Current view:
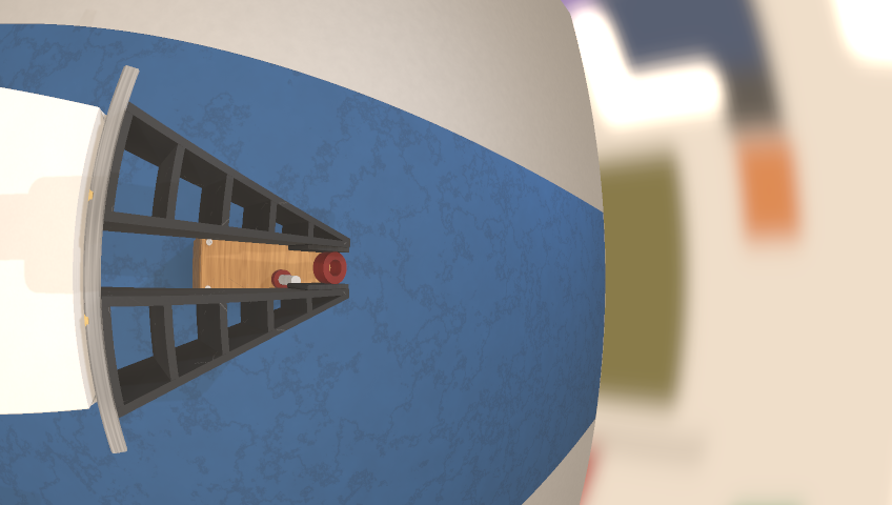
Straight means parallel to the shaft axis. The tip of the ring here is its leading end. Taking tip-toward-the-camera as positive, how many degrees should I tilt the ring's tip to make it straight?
-14 degrees
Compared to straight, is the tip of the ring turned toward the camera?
Yes
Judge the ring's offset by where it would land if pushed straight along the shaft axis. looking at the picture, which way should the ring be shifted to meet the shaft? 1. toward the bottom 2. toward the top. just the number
1
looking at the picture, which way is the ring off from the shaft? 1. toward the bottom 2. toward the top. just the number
2
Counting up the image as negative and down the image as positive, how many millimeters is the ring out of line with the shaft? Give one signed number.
-8.4 mm
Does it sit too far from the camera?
No.
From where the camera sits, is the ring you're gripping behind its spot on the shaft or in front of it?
In front
